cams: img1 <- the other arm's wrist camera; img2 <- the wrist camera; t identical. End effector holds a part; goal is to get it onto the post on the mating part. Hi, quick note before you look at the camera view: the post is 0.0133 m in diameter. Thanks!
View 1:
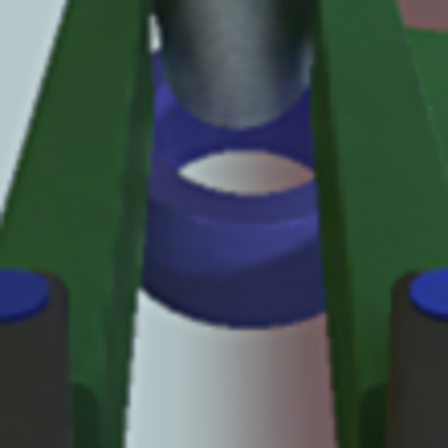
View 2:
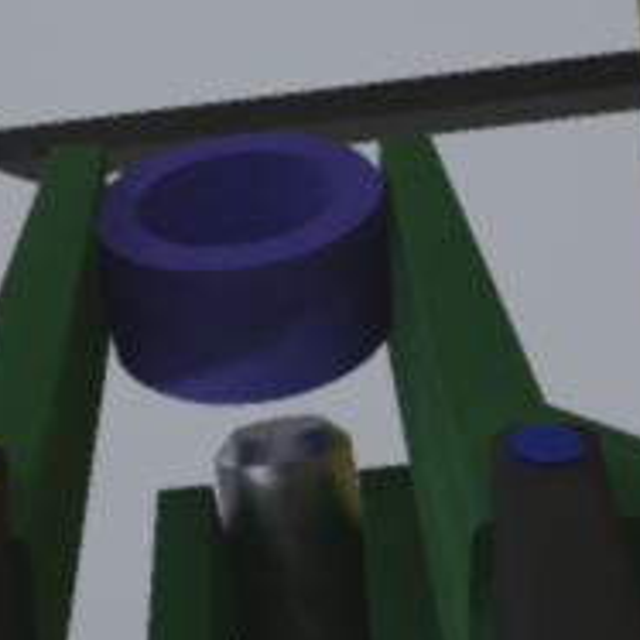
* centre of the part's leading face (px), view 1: (250, 119)
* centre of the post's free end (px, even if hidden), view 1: (238, 66)
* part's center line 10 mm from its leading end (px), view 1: (247, 193)
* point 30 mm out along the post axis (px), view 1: (249, 187)
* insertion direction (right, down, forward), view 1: [-0.04, -0.49, -0.87]
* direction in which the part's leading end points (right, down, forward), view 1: [0.02, -0.79, -0.61]
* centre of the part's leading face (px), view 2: (254, 325)
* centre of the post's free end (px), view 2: (279, 427)
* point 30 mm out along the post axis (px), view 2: (228, 117)
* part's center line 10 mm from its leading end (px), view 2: (241, 233)
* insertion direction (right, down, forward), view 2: [0.16, 0.99, 0.00]
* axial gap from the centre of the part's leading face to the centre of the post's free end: 10.1 mm
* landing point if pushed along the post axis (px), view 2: (271, 430)
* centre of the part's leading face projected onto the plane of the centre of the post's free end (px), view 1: (246, 74)
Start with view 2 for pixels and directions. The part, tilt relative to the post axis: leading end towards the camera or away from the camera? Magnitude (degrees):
23.0° away
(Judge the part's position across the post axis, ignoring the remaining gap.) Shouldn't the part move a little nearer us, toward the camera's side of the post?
No
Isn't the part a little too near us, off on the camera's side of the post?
Yes
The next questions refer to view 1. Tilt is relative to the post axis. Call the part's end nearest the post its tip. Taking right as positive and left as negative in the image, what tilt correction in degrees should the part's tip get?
-4.7°
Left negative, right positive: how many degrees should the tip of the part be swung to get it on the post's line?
-4.7°
